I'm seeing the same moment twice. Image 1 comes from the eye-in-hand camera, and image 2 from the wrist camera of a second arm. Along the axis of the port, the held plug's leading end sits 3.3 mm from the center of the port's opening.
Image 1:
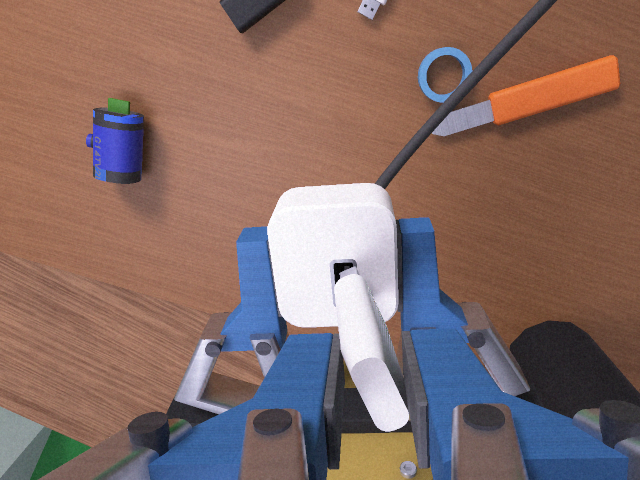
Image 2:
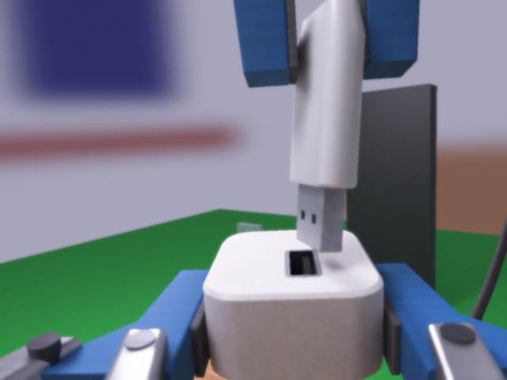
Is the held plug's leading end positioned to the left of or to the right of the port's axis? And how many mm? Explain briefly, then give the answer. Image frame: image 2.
Tip at (317, 245), port at (302, 262)
Gap along the axis ≈ 3.3 mm
Pushed straight in, it lands at (317, 261)
Its miss has a component of 15.9 px right
Scale that way ≈ 5.07 px/mm
Offset = 15.9 / 5.07 = 3.1 mm
=> 3.1 mm right

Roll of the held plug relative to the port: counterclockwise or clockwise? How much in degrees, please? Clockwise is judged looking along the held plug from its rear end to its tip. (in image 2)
20 deg counterclockwise

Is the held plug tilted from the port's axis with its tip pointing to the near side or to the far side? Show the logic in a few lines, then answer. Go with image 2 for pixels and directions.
If it were straight, the held plug would be seen about 70° from end-on
It's seen about 78° from end-on
Its rear end leans 78 - 70 = 8° to the far side, so its tip points to the near side
=> near side

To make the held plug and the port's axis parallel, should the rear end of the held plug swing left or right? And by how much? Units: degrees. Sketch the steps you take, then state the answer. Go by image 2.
Tip at (317, 245)
30 mm back along its center line: (325, 90)
If it were straight, that would be at (312, 88)
The difference has a component of 13.7 px right
At about 5.45 px/mm, that's 13.7 / 5.45 = 2.5 mm
Its rear end leans asin(2.5 / 30) = 5° that way, so its tip points left
=> 5 deg left

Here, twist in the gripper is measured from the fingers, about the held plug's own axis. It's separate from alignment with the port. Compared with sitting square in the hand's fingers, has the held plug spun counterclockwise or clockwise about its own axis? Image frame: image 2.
counterclockwise

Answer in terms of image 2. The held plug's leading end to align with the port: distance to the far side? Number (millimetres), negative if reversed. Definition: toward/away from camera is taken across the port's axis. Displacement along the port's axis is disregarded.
-0.4

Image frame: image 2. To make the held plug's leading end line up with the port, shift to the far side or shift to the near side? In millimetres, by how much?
0.4 mm to the near side
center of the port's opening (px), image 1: (344, 283)
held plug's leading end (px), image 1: (356, 289)
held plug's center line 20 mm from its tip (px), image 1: (364, 325)
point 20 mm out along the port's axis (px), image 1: (342, 329)
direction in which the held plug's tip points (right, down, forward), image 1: [-0.03, -0.29, 0.96]
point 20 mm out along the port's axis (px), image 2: (297, 162)
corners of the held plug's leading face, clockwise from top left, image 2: (295, 239), (315, 238), (342, 252), (320, 253)
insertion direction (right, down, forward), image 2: [0.06, 0.98, 0.19]
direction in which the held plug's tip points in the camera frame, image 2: [-0.04, 1.00, 0.08]
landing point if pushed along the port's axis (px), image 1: (356, 282)

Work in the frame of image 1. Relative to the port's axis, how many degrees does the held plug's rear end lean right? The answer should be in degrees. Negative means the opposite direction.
5

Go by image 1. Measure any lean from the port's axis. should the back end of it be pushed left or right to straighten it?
left
